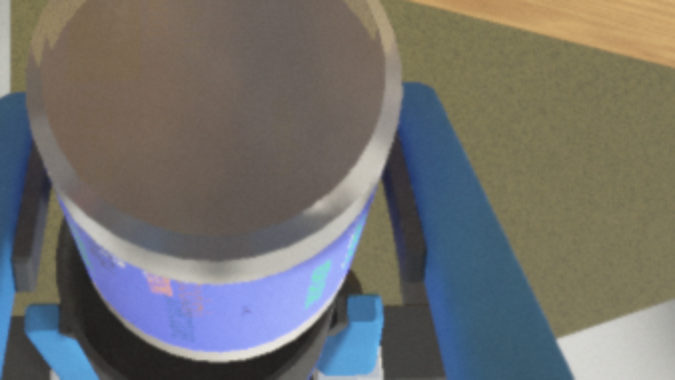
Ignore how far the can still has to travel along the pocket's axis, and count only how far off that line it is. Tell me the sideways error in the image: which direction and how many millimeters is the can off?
Right, 3.7 mm
